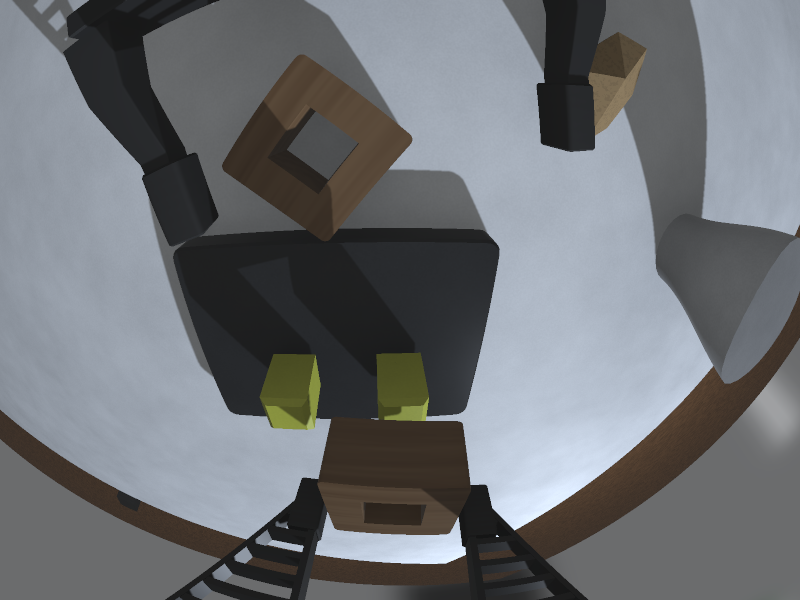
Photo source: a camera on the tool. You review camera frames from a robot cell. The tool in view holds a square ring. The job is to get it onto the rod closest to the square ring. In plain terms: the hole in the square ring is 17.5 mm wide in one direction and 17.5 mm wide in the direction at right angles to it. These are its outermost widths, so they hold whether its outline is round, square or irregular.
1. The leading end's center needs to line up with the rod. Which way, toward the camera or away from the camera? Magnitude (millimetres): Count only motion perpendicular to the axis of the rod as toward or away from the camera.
toward, 3 mm
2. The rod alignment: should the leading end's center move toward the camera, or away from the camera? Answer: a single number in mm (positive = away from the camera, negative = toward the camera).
-3
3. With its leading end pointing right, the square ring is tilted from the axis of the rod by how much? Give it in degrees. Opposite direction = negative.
+6
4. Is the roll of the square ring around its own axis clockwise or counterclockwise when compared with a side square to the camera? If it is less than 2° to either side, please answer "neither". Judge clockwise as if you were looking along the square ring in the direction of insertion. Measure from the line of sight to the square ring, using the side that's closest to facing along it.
neither
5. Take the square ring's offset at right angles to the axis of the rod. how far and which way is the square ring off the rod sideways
4 mm left
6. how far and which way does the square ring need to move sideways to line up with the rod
4 mm right
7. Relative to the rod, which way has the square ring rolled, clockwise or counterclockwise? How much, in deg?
0°
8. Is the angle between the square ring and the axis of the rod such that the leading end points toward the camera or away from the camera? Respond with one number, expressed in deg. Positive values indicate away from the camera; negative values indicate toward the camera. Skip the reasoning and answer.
+1
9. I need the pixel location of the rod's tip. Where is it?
[403, 418]
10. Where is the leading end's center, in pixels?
[395, 454]
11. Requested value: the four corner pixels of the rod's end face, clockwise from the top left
[384, 407], [423, 405], [420, 428], [384, 429]
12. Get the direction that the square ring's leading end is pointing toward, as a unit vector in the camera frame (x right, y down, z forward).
[0.04, -0.51, 0.86]
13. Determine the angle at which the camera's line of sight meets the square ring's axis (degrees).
58°
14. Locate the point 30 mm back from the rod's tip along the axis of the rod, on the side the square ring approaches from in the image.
[411, 497]
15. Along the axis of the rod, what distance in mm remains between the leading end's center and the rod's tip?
12 mm
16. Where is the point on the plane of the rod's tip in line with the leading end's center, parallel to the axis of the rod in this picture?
[393, 425]
